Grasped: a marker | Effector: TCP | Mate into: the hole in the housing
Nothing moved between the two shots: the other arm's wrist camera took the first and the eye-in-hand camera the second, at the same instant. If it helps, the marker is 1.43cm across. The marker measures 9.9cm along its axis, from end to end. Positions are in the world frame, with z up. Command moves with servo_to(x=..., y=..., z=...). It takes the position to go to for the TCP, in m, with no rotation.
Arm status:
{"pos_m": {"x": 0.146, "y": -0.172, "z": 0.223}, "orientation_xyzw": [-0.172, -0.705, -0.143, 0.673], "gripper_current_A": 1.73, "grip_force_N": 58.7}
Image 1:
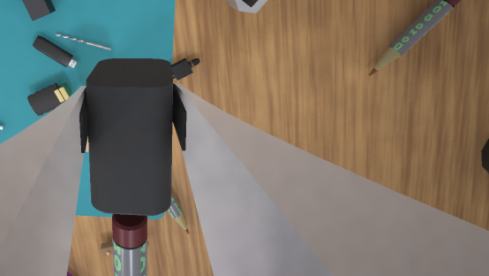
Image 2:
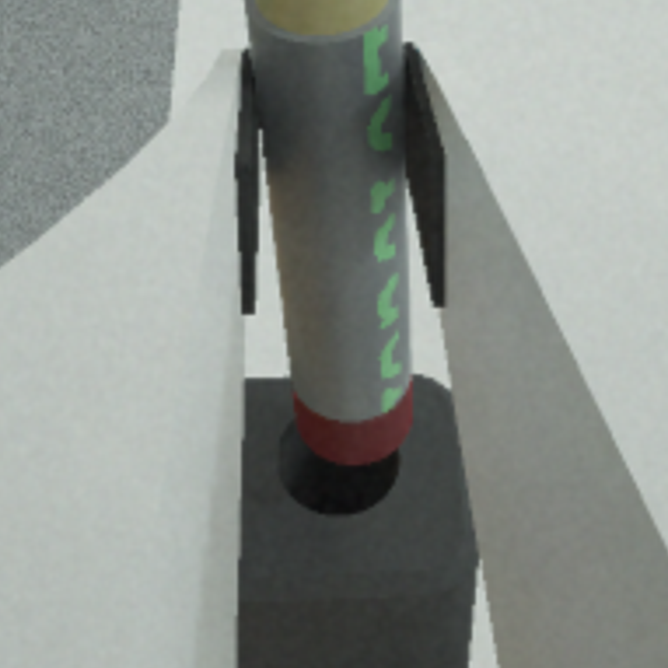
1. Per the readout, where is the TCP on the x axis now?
0.146
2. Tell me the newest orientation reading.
[-0.172, -0.705, -0.143, 0.673]
